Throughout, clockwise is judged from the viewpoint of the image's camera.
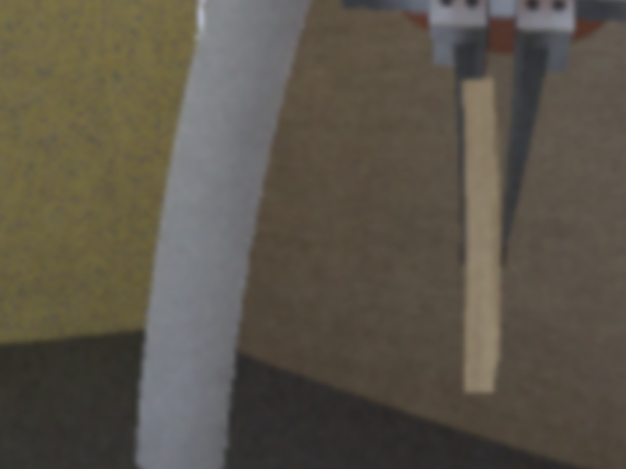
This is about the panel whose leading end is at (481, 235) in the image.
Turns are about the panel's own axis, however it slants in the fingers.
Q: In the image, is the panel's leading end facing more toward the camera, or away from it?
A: Toward
